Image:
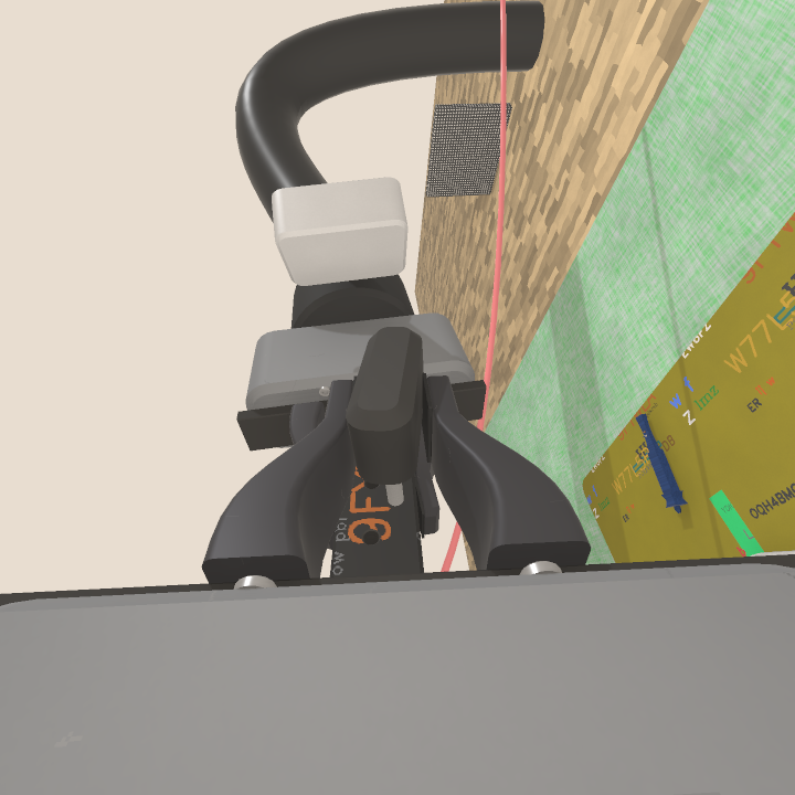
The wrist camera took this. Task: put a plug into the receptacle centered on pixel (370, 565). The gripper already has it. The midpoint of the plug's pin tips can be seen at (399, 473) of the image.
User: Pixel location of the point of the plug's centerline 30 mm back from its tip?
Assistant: (390, 395)
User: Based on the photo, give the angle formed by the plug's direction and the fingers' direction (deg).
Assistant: 83.2 deg
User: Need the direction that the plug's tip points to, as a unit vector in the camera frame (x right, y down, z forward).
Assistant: [0.08, 0.76, 0.64]
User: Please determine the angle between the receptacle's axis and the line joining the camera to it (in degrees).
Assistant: 32.9 deg
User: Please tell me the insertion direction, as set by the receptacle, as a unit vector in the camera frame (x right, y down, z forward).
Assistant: [0.04, 0.82, 0.57]
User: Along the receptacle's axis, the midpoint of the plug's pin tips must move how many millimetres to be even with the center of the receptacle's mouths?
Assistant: 19.6 mm
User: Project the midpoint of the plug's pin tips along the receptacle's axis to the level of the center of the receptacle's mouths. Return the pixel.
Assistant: (402, 516)
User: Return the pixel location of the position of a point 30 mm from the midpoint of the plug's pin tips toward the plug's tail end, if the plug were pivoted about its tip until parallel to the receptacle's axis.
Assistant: (395, 388)
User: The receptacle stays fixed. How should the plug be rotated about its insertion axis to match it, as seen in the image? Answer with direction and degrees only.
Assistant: counterclockwise 9.1 degrees
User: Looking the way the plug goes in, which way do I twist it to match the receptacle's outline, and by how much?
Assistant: Counterclockwise, 9.1°
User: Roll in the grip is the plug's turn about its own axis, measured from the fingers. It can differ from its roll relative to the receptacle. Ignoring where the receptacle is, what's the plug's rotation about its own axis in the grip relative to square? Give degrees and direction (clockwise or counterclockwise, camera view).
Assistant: 8.9° clockwise
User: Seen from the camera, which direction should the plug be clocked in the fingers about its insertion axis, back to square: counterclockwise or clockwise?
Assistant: counterclockwise
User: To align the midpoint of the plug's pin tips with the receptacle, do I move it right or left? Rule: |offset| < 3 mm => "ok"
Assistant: Left
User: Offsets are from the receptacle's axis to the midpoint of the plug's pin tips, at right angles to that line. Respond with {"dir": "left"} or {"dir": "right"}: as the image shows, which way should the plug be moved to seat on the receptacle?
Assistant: {"dir": "left"}
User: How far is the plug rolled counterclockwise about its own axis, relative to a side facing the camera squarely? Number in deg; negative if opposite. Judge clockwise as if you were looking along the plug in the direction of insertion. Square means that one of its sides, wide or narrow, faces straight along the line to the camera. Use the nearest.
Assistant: -11.7
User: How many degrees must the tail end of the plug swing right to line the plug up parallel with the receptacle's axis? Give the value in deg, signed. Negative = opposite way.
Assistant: 2.6
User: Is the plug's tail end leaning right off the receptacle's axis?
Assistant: No
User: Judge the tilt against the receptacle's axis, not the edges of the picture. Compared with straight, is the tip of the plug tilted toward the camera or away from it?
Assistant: The tip is tilted 4.6° away from the camera.
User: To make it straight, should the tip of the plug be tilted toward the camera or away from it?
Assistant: The tip should be tilted 4.6° toward the camera.
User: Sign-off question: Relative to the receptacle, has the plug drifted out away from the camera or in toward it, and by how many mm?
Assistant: Out away from the camera, 15.9 mm
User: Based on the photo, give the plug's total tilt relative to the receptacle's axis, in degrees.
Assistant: 5.3 deg
